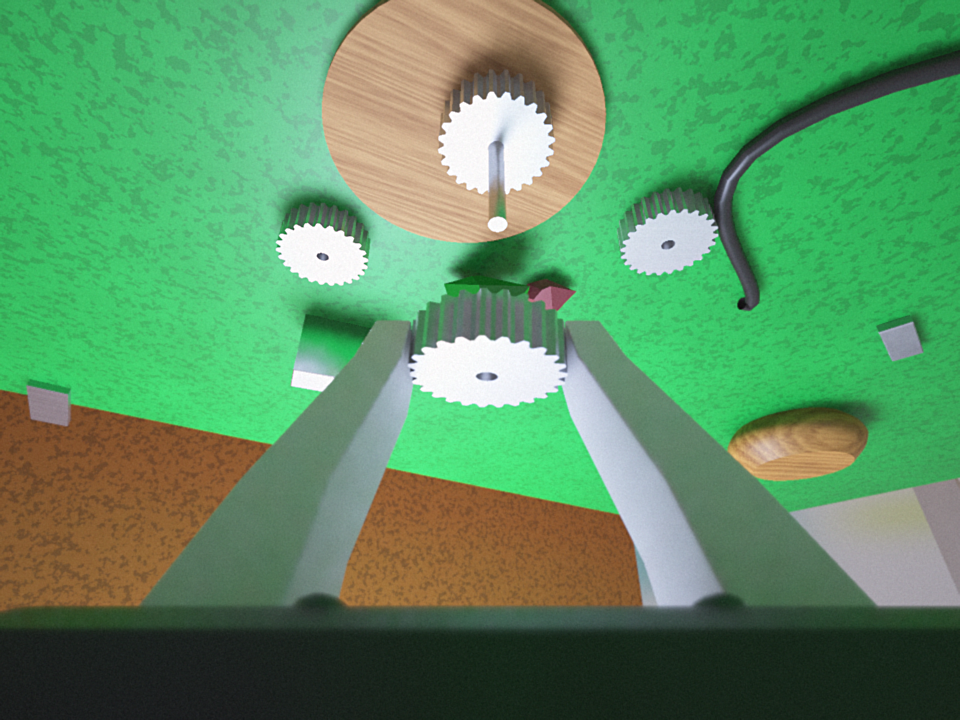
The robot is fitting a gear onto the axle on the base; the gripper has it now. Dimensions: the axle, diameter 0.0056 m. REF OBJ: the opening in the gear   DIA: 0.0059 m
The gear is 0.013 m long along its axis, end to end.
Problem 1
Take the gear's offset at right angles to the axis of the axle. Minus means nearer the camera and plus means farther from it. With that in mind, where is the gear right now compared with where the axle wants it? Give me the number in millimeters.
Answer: -3 mm

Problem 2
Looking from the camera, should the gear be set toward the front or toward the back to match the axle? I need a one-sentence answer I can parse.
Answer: It should be set toward the back.

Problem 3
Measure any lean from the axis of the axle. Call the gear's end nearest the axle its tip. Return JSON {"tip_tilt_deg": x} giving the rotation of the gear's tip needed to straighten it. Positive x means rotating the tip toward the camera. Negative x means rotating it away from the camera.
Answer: {"tip_tilt_deg": -3}

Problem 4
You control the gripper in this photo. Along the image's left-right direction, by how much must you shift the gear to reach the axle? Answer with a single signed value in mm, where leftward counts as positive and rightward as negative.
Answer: -3 mm

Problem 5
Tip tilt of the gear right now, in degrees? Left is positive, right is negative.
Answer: -2°

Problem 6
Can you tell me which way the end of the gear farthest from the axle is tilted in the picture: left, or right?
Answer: Left

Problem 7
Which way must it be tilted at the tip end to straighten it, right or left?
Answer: left
